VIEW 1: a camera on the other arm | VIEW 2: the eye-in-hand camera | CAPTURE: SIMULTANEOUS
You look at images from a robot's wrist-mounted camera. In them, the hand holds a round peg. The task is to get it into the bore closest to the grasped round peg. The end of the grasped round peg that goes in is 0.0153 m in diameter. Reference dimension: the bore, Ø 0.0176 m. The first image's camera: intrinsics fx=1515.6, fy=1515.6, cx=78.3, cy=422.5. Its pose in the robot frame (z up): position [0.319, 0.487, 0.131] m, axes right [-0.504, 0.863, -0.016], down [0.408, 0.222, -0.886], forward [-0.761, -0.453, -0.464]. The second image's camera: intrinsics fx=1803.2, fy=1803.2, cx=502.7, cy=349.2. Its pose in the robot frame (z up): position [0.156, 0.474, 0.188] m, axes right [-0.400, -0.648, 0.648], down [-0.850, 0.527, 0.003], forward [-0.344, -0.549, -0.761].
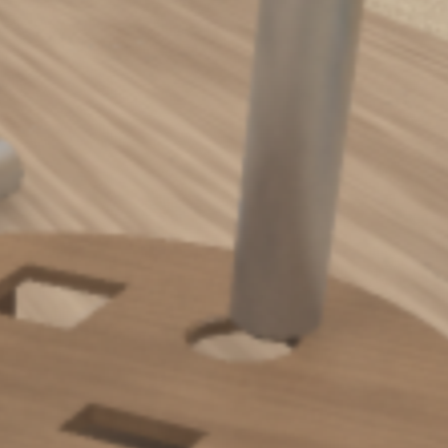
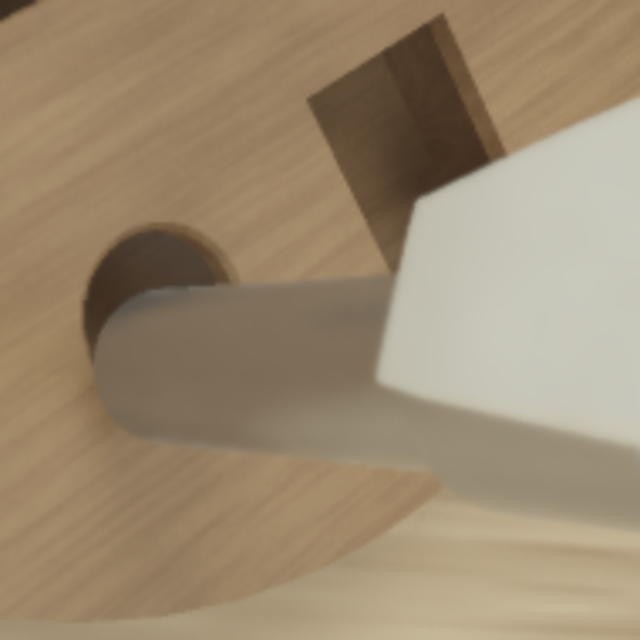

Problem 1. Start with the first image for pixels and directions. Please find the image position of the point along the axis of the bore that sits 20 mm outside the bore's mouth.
[246, 221]
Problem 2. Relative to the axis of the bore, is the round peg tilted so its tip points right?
No
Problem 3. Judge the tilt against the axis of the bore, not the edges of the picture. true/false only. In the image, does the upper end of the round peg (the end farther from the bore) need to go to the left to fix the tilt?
true
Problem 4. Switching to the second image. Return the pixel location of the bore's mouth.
[166, 316]
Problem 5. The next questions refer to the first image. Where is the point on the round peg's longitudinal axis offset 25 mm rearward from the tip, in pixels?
[290, 183]
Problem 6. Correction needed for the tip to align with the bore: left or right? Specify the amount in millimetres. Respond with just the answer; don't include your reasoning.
5.1 mm left
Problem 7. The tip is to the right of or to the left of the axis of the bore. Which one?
Right
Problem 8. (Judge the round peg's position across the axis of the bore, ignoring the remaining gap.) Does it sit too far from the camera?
Yes.
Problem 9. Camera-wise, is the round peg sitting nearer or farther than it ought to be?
farther
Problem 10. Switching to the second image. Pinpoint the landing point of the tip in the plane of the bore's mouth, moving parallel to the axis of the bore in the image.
[151, 365]
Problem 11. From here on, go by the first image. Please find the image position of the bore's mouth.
[241, 336]
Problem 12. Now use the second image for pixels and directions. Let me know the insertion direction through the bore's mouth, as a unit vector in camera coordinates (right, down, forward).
[-0.65, 0.00, 0.76]
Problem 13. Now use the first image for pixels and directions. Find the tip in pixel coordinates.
[273, 324]
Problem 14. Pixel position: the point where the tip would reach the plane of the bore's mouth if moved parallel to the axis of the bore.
[273, 334]
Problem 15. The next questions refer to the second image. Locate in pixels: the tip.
[159, 365]
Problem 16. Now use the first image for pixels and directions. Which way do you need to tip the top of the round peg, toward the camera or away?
away
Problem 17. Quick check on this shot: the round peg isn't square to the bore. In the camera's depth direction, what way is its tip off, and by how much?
Away from the camera, 5°
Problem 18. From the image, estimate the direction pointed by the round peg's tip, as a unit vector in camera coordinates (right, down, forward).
[-0.03, 0.84, 0.54]
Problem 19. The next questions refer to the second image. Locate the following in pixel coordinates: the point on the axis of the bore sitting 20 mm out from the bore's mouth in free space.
[276, 313]
